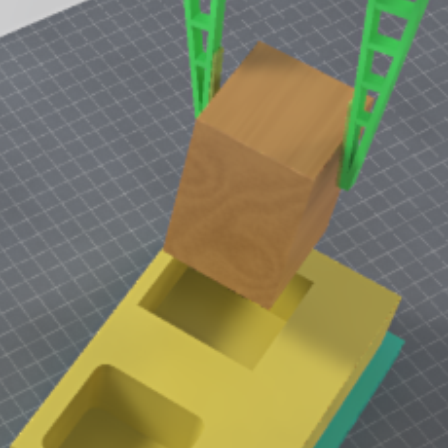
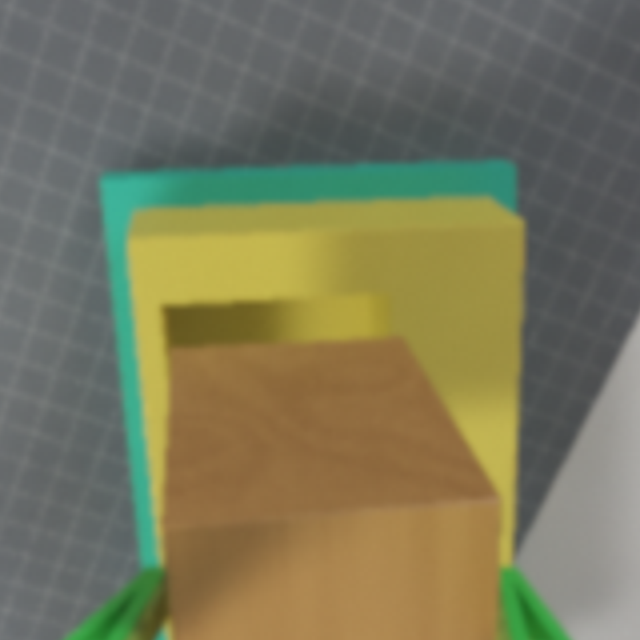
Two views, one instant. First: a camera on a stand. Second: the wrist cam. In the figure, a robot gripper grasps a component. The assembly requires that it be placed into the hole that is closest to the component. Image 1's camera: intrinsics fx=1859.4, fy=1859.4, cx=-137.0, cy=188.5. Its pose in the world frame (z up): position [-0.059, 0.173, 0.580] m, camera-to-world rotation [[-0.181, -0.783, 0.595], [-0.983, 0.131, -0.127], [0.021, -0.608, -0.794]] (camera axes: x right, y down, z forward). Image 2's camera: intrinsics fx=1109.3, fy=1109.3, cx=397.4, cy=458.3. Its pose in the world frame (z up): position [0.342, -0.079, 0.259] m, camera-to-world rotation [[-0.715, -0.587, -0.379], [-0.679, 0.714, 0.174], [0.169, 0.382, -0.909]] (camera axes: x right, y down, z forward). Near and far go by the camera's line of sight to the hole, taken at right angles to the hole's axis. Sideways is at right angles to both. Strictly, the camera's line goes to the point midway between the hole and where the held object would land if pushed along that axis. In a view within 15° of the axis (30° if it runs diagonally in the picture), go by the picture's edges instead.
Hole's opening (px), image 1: (226, 293)
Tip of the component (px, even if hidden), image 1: (244, 241)
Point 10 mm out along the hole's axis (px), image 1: (231, 277)
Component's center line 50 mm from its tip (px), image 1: (273, 149)
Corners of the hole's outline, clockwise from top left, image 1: (201, 220), (314, 282), (252, 371), (136, 304)
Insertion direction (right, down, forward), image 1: [-0.02, 0.61, 0.79]
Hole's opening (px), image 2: (282, 406)
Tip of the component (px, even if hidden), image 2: (293, 448)
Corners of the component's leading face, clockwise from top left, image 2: (173, 350), (400, 337), (401, 537), (191, 554)
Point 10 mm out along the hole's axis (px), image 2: (285, 423)
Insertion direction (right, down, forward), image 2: [-0.17, -0.38, 0.91]
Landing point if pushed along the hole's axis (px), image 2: (281, 396)
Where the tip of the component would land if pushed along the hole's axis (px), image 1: (229, 289)

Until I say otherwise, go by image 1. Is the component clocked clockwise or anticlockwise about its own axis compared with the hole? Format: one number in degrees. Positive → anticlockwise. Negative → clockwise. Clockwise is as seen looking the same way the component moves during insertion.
0

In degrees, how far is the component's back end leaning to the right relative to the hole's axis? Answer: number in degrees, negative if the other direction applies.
0

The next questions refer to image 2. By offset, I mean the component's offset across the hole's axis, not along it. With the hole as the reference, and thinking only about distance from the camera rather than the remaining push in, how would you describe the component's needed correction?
Further from the camera

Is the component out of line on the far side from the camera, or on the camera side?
On the camera side, 2.2 mm.
